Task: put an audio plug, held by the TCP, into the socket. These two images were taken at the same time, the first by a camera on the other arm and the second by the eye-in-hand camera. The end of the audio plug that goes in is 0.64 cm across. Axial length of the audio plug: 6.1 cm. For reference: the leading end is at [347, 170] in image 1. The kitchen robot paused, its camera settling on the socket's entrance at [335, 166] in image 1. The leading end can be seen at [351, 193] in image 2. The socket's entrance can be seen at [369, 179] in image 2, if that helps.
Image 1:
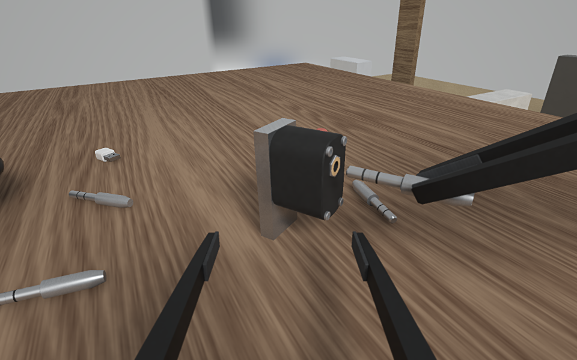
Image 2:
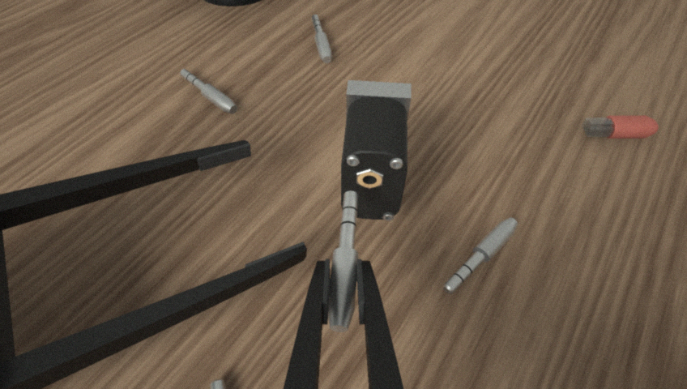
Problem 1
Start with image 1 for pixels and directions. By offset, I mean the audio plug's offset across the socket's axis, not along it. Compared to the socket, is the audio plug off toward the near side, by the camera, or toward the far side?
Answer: Toward the near side, 8 mm.
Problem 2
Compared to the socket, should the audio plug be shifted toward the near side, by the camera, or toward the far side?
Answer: Toward the far side, 8 mm.
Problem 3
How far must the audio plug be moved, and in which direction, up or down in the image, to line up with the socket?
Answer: 1 mm up
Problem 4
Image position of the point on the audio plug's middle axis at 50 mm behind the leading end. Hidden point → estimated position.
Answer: [447, 193]
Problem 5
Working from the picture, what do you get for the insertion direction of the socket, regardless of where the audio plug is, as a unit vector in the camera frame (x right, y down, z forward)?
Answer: [-0.84, -0.23, 0.50]
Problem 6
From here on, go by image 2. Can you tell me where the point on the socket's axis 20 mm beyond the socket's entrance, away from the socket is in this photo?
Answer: [367, 216]
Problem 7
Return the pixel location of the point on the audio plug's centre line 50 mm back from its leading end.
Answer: [341, 300]
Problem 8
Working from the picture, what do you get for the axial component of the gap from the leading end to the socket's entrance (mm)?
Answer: 11 mm
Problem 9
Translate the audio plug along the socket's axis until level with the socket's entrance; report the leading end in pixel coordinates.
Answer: [353, 175]
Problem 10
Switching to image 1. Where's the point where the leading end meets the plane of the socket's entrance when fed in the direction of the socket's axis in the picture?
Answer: [330, 166]
